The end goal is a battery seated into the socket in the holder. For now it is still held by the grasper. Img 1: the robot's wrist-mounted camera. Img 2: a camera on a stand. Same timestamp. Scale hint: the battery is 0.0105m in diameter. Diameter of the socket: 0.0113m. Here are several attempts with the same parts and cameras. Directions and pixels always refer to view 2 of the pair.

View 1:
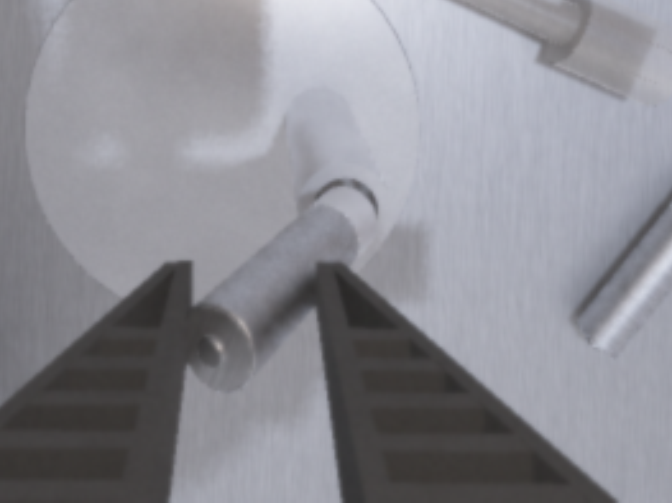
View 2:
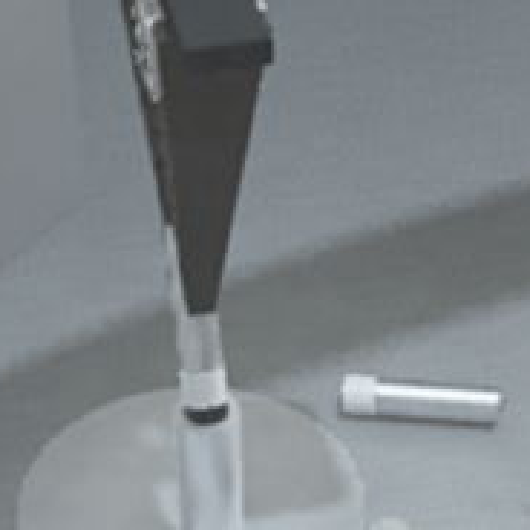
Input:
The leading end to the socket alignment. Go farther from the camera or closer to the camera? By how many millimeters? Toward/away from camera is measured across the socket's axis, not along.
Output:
farther, 0.2 mm

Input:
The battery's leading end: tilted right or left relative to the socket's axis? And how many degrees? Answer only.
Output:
right, 5 deg

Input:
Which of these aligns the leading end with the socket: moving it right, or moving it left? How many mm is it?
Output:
0.0 mm

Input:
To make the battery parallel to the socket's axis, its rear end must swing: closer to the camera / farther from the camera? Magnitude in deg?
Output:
closer, 27 deg

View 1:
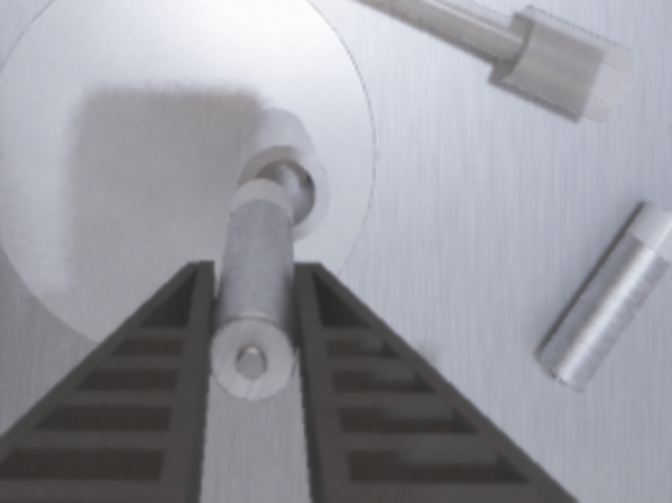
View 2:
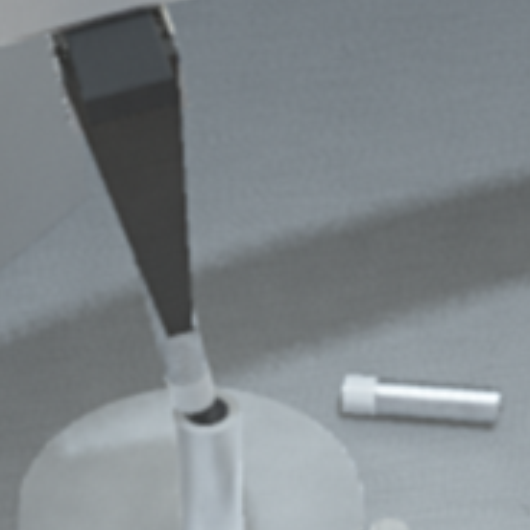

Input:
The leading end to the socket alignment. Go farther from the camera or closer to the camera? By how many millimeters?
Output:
closer, 3.3 mm

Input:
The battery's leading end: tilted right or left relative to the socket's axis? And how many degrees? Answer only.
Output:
right, 9 deg

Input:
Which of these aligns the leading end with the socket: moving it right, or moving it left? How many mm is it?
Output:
right, 2.9 mm

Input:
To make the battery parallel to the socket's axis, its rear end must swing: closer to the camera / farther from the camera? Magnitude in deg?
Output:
closer, 1 deg
